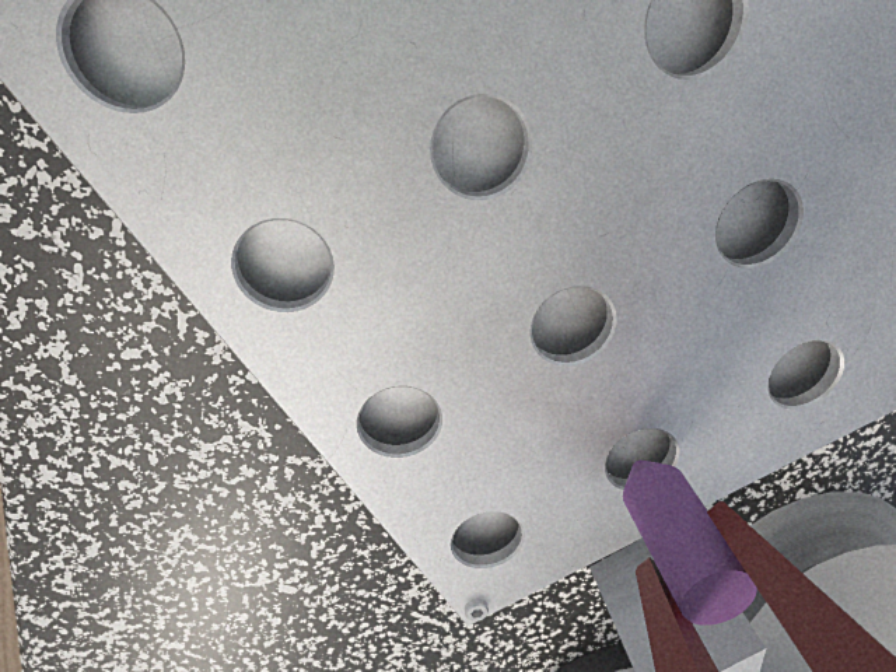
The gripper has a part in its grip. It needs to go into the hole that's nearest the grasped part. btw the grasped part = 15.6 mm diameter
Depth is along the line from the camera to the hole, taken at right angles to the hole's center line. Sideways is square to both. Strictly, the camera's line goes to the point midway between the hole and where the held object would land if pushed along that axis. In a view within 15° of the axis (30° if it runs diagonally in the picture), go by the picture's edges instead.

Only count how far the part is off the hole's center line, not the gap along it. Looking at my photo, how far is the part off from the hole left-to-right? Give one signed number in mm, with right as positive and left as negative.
-1.3 mm
